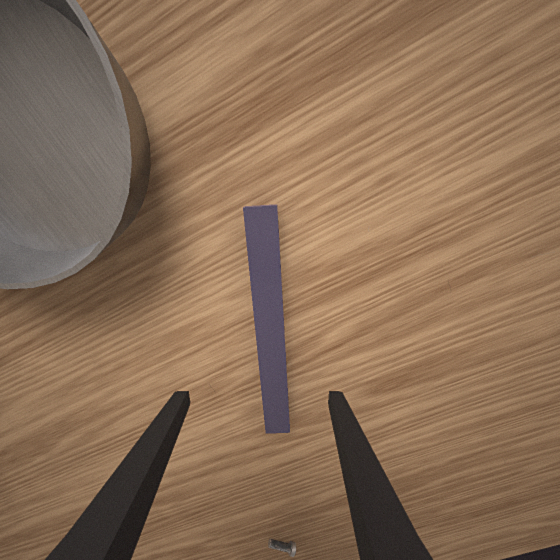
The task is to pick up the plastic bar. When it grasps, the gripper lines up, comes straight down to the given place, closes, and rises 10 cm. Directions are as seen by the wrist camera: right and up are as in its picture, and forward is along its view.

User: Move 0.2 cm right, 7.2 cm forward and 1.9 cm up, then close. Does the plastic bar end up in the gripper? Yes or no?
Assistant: Yes
